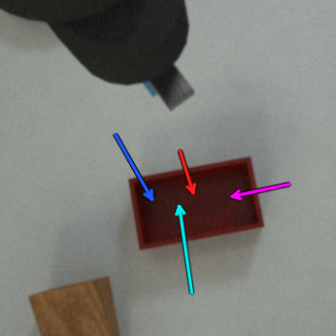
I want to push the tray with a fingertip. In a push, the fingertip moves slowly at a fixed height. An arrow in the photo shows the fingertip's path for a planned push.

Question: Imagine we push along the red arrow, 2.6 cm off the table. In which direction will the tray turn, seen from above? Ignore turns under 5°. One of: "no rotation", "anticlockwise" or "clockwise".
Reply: no rotation
